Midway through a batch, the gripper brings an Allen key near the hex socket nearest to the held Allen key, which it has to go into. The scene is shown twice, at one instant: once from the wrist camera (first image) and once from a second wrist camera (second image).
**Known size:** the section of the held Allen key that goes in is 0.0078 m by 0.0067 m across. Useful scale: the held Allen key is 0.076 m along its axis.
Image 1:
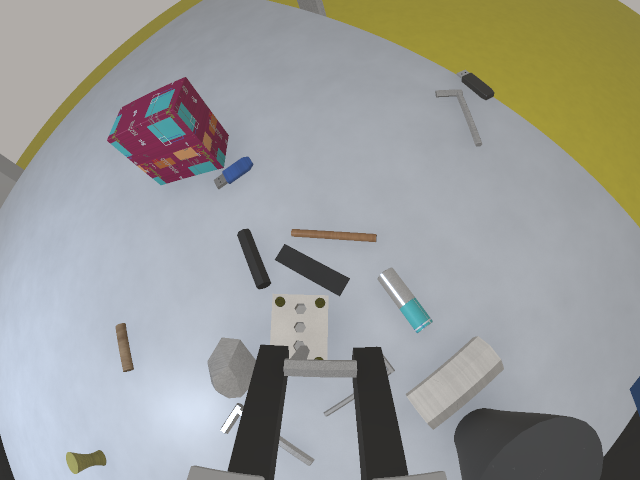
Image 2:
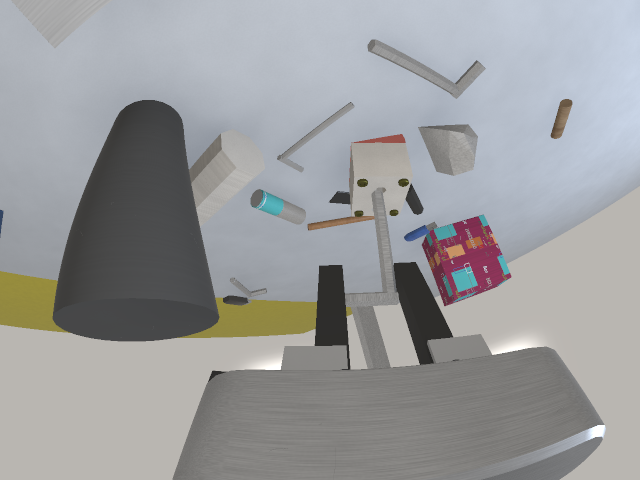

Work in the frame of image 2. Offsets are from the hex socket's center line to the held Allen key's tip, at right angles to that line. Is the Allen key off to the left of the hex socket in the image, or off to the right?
It's off to the left.
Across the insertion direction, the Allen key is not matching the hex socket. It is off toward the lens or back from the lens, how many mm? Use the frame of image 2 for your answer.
Toward the lens, 3.3 mm.
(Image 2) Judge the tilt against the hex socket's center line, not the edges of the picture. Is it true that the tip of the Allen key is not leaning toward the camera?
Yes
